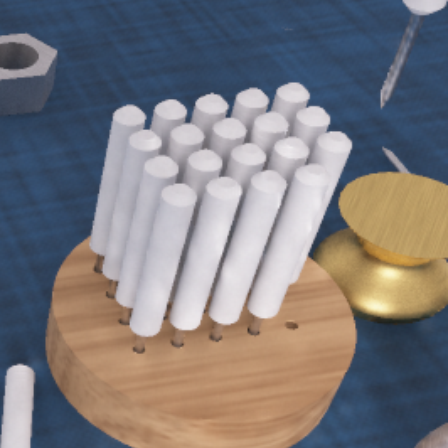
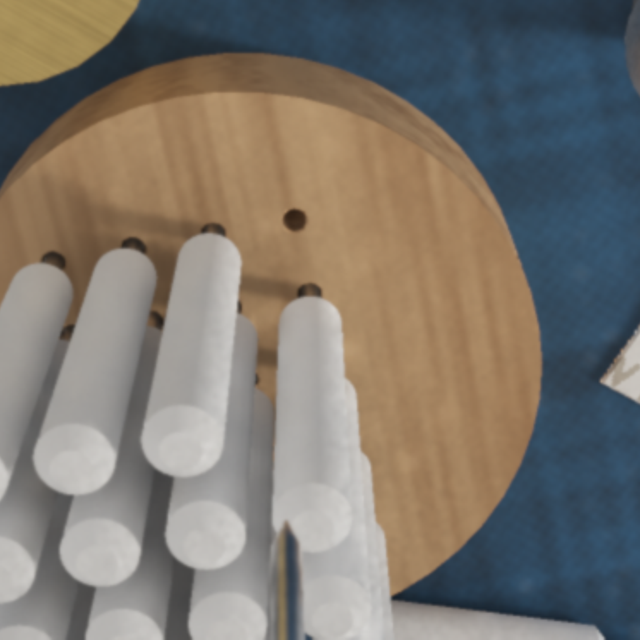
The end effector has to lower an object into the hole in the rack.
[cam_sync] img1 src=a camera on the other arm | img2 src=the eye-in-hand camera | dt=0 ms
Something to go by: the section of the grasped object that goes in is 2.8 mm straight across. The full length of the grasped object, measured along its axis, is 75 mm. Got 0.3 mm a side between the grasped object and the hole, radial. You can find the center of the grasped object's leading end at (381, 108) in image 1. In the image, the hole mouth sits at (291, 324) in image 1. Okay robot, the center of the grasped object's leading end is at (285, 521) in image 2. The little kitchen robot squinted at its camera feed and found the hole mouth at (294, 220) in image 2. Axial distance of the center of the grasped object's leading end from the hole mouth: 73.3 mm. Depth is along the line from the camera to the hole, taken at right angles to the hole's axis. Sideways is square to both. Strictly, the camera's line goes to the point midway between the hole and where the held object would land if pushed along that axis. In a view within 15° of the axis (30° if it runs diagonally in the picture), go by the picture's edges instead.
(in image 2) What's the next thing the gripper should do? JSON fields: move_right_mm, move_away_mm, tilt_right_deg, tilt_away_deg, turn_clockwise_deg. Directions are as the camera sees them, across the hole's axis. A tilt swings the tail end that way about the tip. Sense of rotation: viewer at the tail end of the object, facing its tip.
{"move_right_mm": 0.4, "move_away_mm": -0.2, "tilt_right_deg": -1, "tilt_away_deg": -2, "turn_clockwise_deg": 0}
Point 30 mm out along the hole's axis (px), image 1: (324, 247)
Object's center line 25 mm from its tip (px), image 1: (420, 10)
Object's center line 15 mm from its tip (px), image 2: (287, 630)
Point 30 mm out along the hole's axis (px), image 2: (293, 314)
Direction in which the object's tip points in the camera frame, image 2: [-0.01, -0.34, 0.94]
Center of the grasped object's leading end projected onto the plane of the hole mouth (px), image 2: (291, 222)
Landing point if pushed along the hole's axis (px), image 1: (290, 323)
